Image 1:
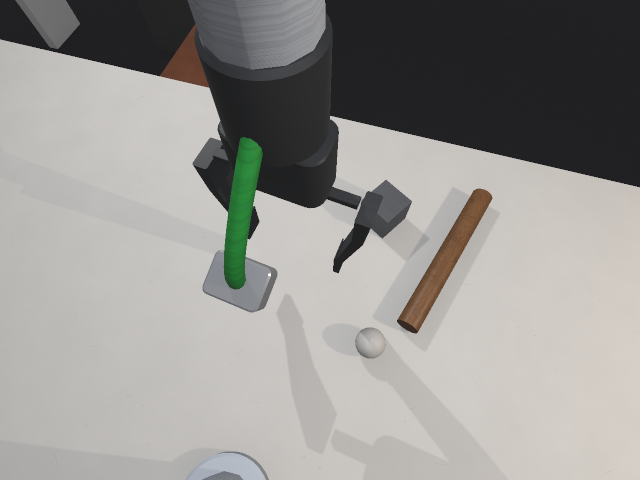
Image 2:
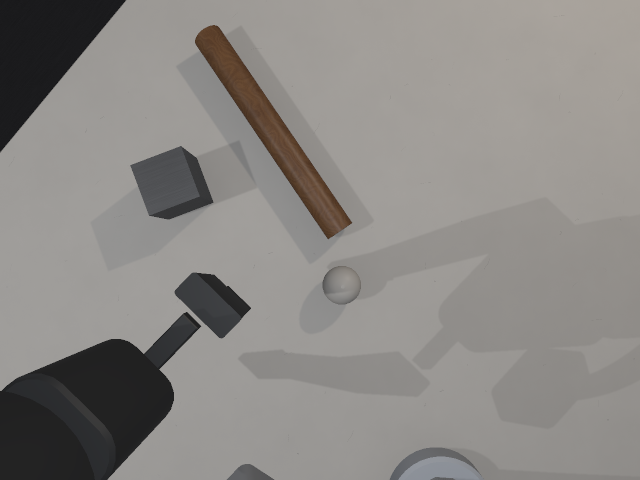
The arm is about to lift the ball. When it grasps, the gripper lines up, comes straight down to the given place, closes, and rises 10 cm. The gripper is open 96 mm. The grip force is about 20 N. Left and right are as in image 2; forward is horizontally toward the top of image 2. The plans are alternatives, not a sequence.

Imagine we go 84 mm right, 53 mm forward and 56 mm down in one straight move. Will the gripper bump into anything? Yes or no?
Yes

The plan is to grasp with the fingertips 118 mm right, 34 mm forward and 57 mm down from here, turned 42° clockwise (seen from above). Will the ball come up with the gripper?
Yes

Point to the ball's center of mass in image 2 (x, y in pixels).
[341, 285]

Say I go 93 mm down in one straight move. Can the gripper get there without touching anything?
No.

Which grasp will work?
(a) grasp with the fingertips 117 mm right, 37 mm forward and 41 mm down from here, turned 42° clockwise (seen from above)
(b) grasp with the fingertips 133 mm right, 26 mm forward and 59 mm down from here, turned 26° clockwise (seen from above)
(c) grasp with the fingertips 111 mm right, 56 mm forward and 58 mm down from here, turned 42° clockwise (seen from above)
(c)

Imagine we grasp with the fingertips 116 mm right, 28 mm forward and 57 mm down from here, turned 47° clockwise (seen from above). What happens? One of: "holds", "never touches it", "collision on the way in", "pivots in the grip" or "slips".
holds

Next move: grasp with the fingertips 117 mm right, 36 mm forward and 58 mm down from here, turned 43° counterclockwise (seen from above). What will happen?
A finger hits the rod on the way in.

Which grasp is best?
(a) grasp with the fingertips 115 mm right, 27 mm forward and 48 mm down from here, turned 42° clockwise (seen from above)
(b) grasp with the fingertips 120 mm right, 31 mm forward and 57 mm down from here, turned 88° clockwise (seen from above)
(b)
